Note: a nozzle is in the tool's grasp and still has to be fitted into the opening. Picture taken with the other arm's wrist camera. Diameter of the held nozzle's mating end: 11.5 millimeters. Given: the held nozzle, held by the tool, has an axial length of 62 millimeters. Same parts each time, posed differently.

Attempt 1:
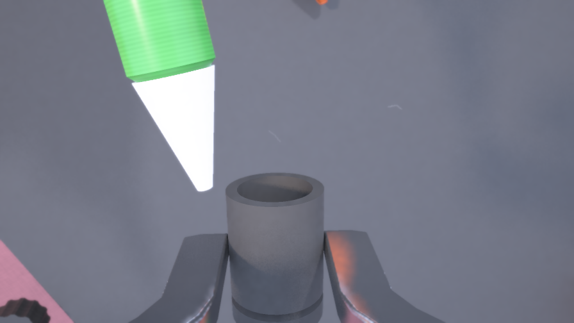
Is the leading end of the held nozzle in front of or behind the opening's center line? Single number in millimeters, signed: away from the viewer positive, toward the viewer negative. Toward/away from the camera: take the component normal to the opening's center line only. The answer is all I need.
-3.7
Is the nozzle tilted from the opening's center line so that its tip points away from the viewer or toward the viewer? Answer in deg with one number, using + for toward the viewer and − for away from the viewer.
+1

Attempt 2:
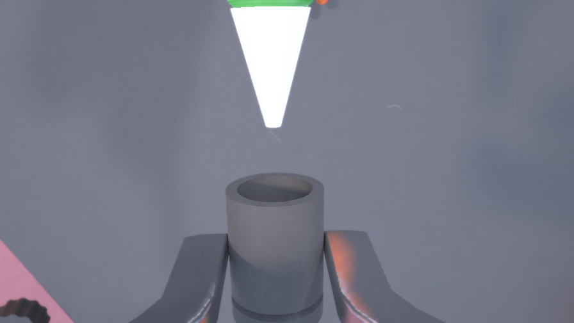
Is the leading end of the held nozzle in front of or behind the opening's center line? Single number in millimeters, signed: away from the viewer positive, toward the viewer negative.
0.0
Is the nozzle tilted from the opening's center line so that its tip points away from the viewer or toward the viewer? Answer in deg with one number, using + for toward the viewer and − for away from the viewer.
0

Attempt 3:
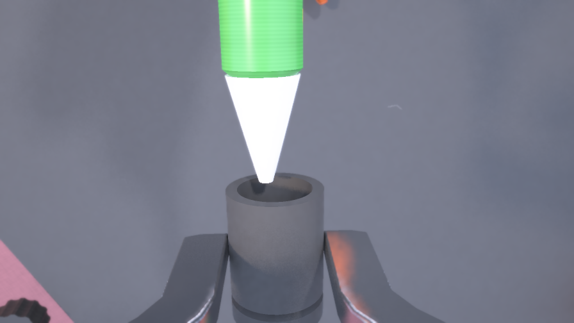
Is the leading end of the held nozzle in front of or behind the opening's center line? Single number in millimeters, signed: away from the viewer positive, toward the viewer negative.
+1.3
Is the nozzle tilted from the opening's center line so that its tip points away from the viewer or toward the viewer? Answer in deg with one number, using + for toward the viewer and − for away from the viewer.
0

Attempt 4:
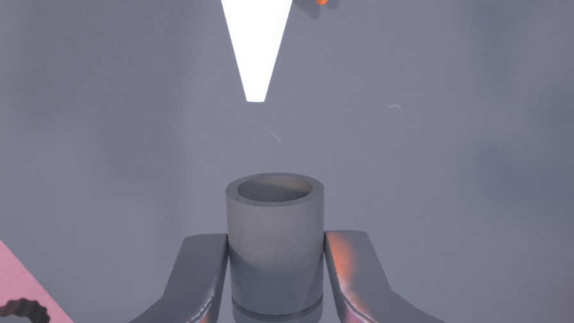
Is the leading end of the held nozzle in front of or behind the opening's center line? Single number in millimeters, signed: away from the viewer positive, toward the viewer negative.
-5.7
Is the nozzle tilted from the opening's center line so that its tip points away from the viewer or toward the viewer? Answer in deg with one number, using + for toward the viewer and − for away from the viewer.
+14

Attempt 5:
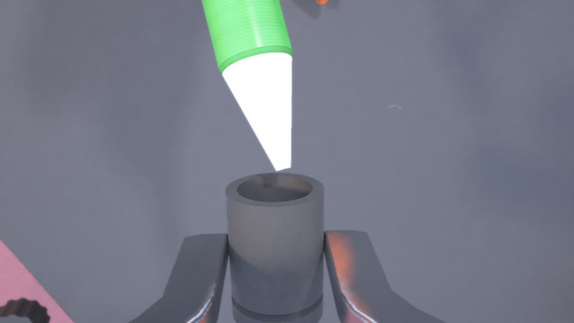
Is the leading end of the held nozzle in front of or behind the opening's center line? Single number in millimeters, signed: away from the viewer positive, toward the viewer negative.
-0.2
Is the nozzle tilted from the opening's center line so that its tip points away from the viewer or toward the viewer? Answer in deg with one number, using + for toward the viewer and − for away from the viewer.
+22
